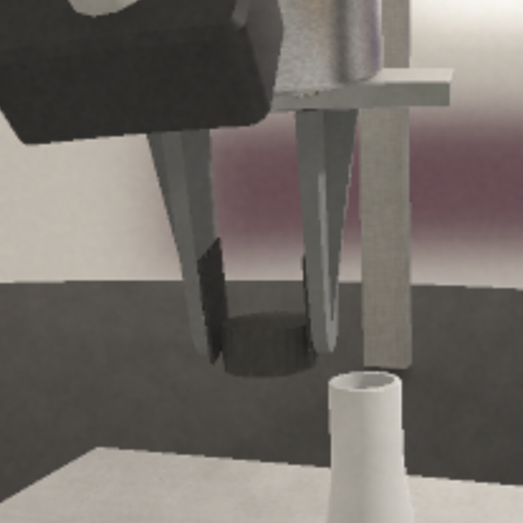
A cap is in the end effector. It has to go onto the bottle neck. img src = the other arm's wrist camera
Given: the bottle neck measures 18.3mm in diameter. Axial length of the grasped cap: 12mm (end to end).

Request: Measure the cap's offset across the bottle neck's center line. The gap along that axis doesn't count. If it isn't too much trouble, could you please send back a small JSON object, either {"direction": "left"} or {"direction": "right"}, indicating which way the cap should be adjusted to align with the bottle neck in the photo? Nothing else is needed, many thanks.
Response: {"direction": "right"}
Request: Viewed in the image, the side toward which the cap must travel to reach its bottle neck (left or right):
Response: Right
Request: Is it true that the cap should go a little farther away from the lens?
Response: No
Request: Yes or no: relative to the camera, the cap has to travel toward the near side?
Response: Yes
